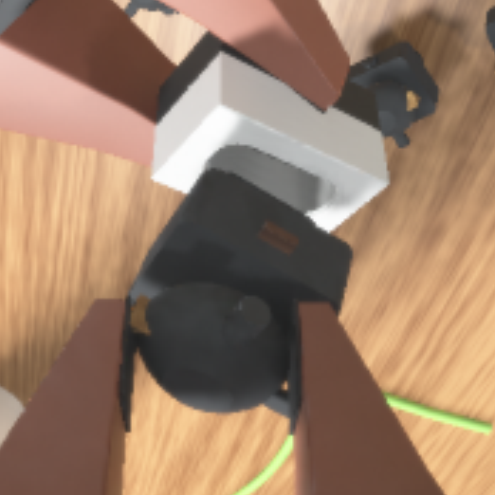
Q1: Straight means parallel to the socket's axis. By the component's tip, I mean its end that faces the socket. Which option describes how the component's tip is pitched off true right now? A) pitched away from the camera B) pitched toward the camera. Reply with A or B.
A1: A
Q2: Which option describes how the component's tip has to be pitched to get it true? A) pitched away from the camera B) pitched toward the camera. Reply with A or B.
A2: B
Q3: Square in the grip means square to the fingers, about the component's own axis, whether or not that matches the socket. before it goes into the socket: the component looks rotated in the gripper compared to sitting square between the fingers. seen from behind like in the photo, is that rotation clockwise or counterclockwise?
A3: clockwise
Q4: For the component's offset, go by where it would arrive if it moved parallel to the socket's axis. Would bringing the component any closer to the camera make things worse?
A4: No
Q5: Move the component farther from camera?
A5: No
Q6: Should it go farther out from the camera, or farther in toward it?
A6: Farther in toward the camera, 2.2 mm.
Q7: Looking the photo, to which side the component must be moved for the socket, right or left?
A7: Right
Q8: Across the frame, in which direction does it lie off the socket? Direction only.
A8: left
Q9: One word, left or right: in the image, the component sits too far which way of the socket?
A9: left
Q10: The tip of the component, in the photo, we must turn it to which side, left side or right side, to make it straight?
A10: left
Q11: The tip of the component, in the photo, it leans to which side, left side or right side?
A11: right
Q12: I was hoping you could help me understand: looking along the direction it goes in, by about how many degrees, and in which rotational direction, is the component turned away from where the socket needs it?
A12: 7° counterclockwise
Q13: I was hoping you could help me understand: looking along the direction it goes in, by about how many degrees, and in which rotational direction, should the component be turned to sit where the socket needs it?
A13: 7° clockwise
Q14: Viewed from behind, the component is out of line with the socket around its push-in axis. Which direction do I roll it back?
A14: Clockwise
